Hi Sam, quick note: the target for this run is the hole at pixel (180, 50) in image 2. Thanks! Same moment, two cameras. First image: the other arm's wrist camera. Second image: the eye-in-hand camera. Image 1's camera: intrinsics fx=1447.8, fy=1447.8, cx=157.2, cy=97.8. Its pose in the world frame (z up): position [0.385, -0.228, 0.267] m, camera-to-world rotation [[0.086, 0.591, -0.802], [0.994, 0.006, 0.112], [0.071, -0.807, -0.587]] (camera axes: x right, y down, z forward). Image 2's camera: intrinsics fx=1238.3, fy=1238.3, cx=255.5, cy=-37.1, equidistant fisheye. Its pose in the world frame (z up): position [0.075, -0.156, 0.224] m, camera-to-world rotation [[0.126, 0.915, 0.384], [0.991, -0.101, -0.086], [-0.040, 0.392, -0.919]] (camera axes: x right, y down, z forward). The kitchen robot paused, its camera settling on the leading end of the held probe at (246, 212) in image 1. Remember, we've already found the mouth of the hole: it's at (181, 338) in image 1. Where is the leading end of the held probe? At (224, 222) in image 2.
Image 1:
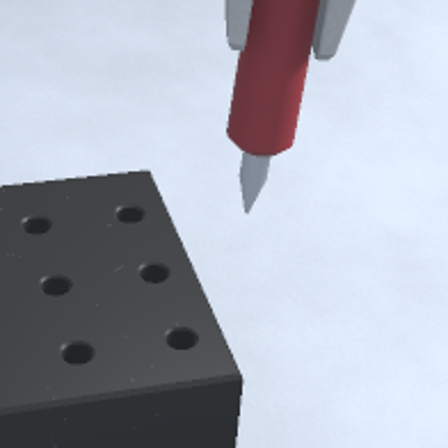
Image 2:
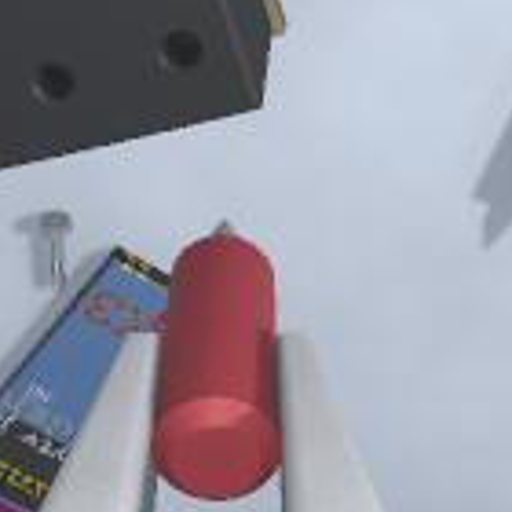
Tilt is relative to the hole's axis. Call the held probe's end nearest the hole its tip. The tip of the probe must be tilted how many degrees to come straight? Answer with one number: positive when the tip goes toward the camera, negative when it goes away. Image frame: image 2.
+6°
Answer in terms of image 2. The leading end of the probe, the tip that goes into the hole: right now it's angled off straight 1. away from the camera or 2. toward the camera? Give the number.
1
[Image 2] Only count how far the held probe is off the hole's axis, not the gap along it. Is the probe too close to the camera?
No.
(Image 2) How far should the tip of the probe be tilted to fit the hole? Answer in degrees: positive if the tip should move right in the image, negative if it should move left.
+3°
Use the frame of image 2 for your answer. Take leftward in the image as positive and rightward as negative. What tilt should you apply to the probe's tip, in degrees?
-3°
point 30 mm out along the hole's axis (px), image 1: (189, 226)
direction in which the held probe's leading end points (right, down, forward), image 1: [-0.12, 0.89, 0.45]
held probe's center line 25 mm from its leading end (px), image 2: (221, 312)
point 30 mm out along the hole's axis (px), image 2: (156, 132)
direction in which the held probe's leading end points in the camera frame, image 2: [-0.01, -0.24, 0.97]
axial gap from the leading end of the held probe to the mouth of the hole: 40.5 mm
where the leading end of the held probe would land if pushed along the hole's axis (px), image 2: (245, 98)
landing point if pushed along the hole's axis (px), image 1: (230, 367)
